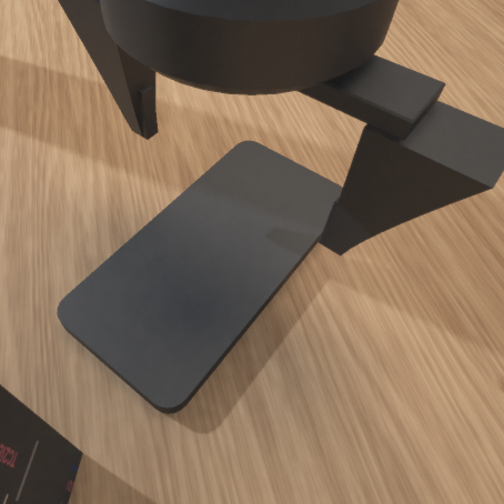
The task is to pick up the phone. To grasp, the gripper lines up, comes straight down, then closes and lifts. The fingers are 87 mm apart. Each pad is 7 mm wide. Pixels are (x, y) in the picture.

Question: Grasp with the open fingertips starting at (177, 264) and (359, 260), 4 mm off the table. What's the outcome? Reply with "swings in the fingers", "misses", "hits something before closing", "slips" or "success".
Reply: hits something before closing
